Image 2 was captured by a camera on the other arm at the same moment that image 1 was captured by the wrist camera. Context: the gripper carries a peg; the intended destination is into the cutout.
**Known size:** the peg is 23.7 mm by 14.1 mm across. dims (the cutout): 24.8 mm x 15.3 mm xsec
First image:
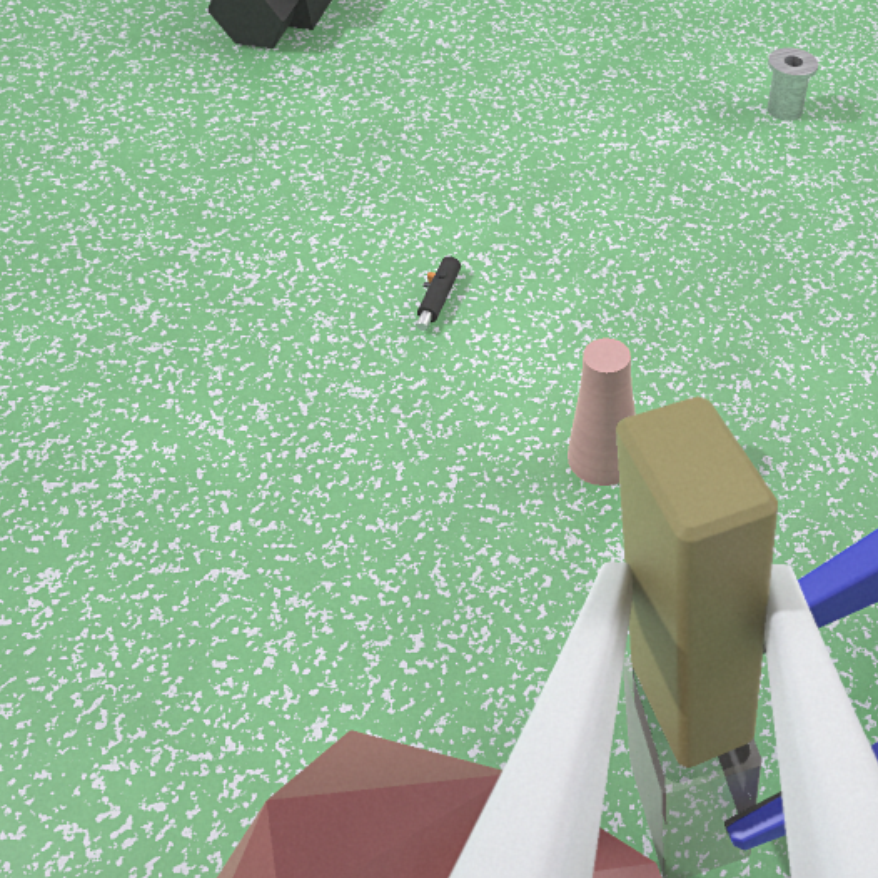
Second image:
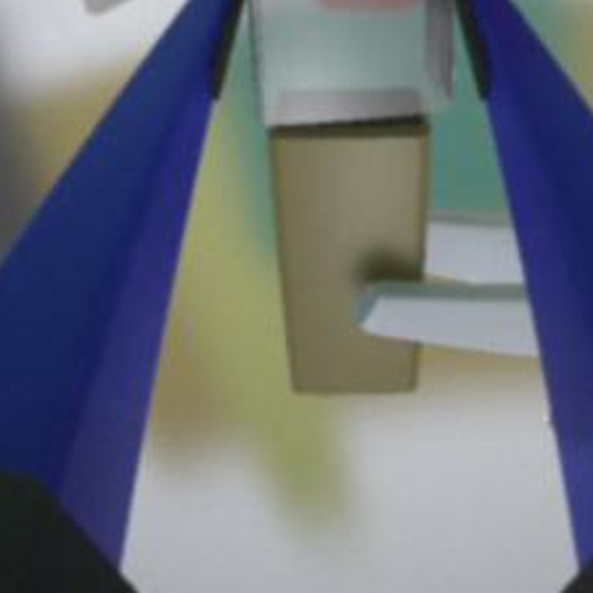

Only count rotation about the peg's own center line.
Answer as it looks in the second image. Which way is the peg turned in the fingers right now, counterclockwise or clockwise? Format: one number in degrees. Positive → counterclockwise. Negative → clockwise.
-25
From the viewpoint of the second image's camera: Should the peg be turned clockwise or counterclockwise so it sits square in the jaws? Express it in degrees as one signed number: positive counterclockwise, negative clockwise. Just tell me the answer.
25
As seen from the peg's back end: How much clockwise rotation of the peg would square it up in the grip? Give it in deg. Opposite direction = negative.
25
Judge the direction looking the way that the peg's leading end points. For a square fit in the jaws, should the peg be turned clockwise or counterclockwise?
Clockwise
